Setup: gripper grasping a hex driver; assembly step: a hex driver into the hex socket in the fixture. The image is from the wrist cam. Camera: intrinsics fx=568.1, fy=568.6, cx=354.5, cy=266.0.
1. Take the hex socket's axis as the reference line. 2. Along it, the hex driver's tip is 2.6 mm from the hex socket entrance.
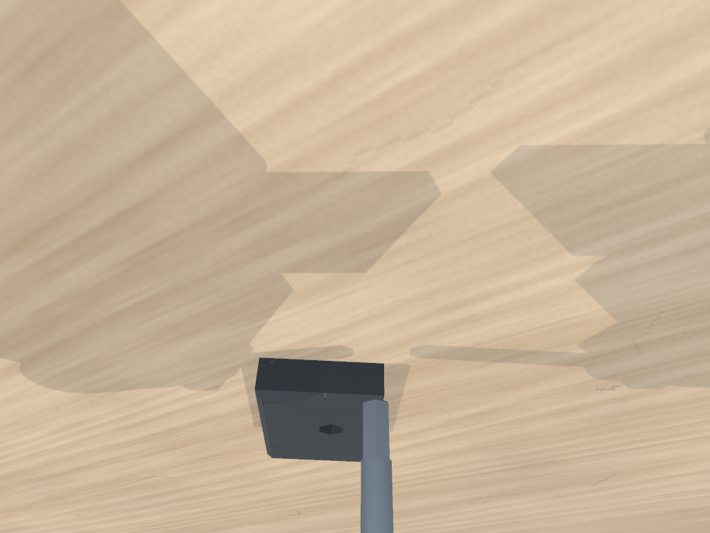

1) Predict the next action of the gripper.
Twist the hex driver 5° clockwise, as seen from its back end. Move the hex driver 8.2 mm left and 18.8 mm farther from the camera. Then push it straight in.
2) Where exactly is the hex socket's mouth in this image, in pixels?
[331, 429]
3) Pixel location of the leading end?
[375, 403]
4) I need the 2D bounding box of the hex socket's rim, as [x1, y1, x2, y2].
[319, 424, 343, 434]
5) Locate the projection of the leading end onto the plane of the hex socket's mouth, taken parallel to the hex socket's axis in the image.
[375, 390]
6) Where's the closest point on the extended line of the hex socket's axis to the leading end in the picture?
[330, 442]
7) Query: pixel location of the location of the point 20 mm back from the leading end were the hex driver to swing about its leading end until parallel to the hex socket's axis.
[375, 526]
